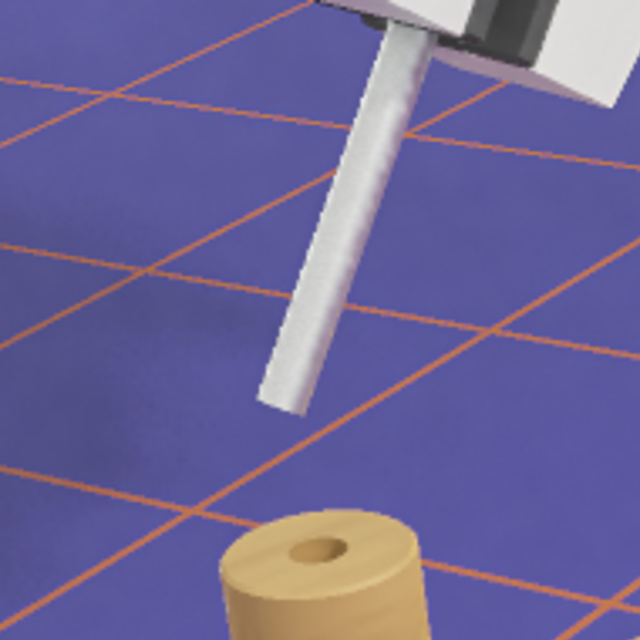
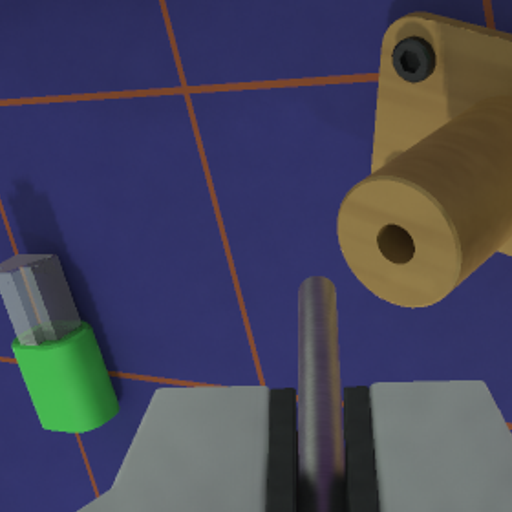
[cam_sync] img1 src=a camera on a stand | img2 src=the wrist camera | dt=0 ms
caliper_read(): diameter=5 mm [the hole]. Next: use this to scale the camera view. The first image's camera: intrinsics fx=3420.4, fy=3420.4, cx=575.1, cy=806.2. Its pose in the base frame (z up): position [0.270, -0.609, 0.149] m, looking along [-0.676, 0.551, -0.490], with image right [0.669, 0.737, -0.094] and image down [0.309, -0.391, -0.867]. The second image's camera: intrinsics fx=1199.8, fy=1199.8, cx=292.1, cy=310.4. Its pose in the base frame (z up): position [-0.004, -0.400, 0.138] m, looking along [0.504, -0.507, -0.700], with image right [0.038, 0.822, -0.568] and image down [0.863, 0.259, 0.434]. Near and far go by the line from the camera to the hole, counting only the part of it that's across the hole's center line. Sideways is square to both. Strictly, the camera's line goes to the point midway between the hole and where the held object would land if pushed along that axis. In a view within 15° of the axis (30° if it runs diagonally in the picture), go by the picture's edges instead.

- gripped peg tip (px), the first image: [280, 407]
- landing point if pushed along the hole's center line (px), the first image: [302, 559]
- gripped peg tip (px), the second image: [317, 292]
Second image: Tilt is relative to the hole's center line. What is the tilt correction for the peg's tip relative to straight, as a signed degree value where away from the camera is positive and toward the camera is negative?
-25°
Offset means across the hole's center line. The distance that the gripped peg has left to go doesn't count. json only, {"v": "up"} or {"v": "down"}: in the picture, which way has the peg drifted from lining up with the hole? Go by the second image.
{"v": "up"}
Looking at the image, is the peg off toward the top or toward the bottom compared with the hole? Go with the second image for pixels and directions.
It's off toward the top of the image.
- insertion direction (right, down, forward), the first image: [0.09, 0.87, 0.49]
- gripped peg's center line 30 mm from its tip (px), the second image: [321, 466]
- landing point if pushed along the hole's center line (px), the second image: [381, 242]
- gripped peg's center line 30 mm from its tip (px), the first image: [407, 48]
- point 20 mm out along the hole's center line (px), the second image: [296, 321]
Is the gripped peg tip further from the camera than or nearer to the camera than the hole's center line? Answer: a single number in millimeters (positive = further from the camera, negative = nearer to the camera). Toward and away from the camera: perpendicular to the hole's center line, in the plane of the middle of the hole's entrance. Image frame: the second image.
1.5
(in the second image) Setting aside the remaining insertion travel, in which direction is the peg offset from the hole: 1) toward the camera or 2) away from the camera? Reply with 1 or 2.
2
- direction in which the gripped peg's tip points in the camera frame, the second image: [0.00, -0.51, 0.86]
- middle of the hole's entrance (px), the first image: [318, 550]
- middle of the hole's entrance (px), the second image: [395, 244]
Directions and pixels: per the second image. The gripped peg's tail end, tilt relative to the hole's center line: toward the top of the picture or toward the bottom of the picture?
down
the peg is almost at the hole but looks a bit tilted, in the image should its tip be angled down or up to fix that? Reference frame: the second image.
its tip should be angled down.
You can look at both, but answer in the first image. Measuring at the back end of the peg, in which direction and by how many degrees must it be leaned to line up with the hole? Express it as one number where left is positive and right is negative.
+28°
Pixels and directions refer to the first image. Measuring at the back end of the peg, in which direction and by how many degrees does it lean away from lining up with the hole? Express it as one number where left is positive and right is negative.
-28°
